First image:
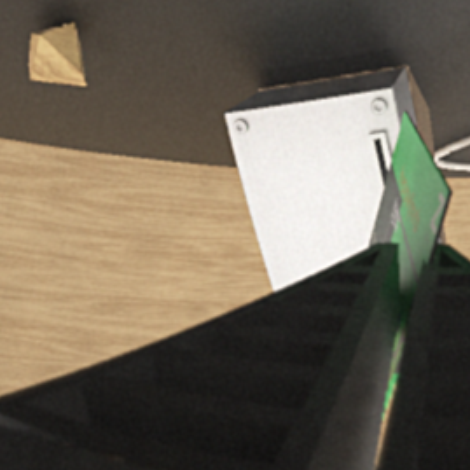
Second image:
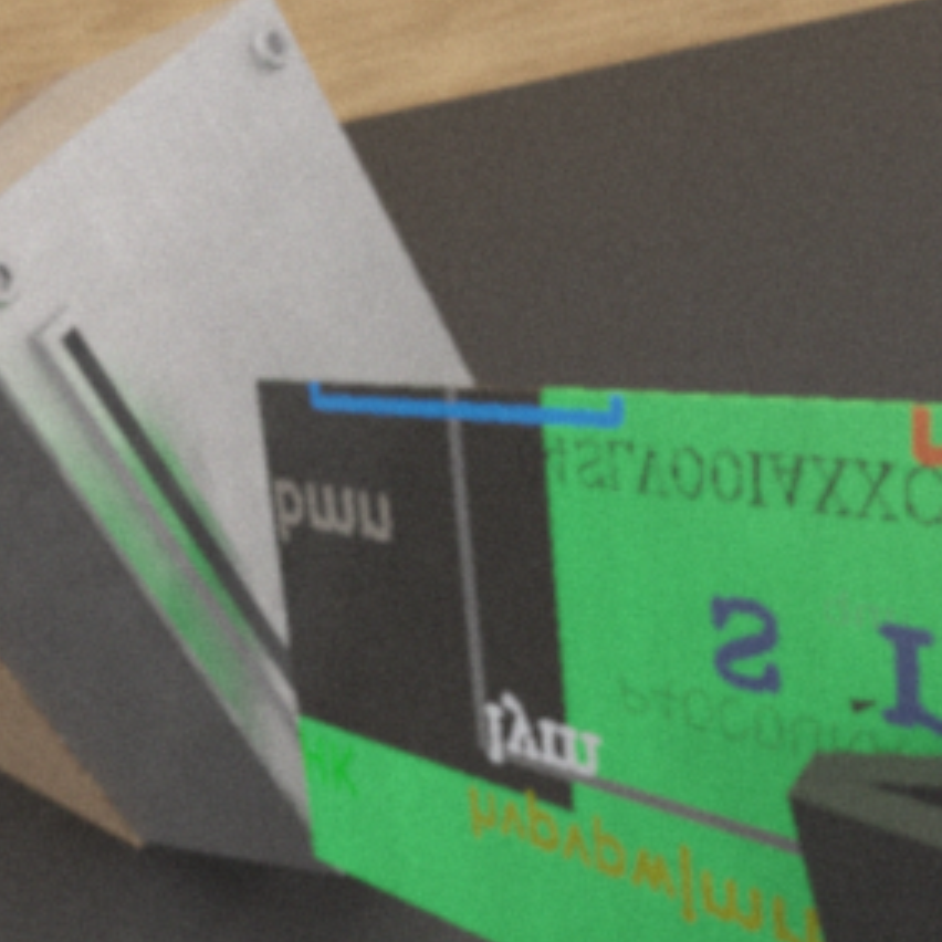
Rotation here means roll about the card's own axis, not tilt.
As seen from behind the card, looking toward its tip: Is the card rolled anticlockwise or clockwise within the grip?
Clockwise
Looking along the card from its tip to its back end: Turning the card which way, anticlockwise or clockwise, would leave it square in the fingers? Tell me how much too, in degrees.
16° clockwise
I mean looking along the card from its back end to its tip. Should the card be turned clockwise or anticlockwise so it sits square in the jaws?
Anticlockwise
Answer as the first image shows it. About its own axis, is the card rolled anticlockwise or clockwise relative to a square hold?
Clockwise
